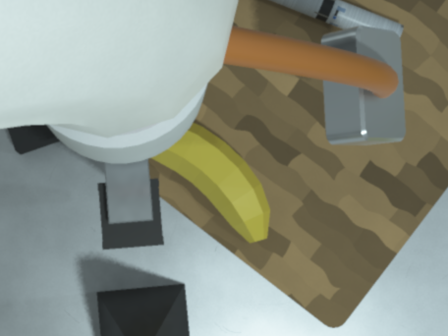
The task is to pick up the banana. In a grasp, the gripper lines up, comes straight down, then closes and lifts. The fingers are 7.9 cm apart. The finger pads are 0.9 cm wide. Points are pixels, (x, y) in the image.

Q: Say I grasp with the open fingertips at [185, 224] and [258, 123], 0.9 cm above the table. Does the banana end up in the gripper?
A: Yes
